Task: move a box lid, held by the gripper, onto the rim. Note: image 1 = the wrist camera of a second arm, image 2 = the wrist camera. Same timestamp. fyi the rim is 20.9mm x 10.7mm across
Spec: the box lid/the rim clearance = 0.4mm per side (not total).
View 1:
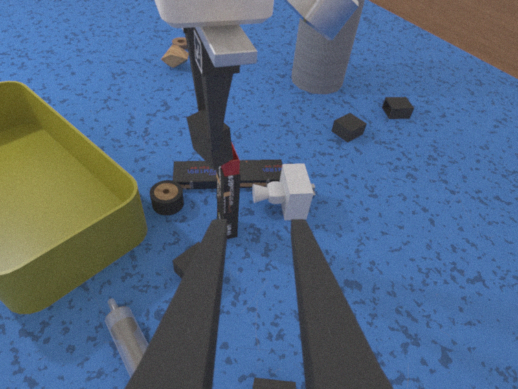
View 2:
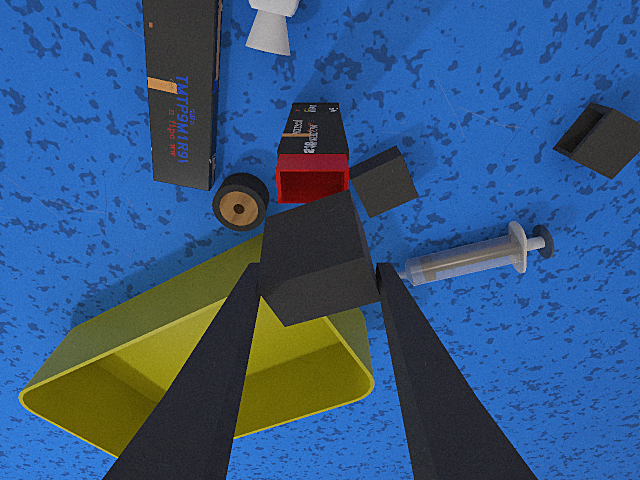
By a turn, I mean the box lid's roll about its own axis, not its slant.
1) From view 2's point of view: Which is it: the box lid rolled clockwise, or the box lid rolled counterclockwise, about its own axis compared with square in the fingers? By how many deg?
20° counterclockwise

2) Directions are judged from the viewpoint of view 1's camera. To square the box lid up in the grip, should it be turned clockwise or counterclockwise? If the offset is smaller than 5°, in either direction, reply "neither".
clockwise

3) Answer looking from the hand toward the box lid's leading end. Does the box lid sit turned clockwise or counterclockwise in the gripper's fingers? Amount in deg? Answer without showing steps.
20° counterclockwise

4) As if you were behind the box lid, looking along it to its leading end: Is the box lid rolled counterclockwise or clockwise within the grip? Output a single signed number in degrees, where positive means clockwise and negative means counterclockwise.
-20
